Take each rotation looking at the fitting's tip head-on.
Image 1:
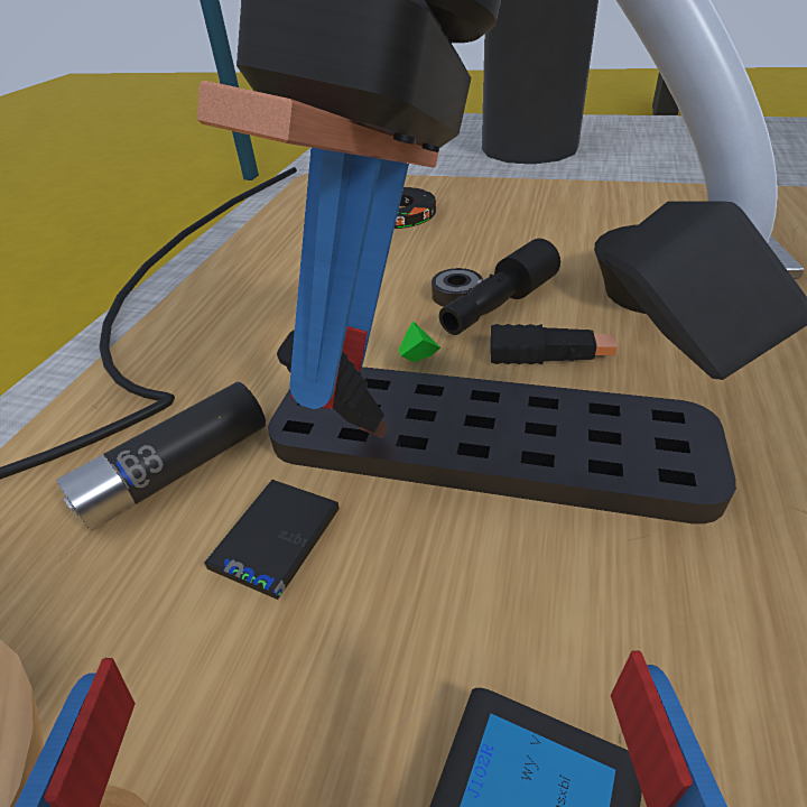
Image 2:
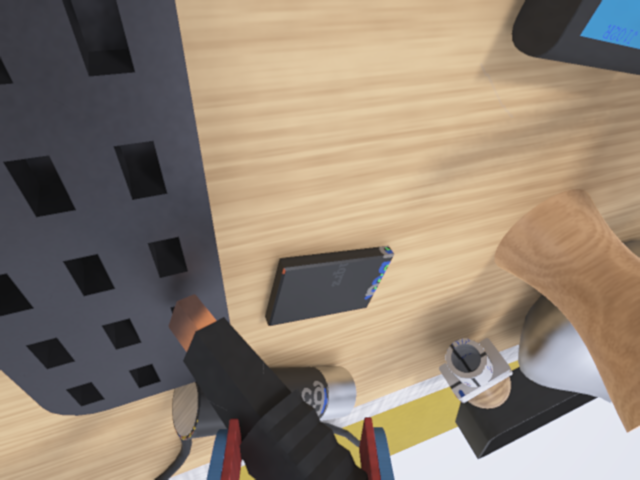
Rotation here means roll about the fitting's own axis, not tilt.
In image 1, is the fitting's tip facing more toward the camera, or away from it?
away
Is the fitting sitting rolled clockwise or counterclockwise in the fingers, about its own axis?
counterclockwise
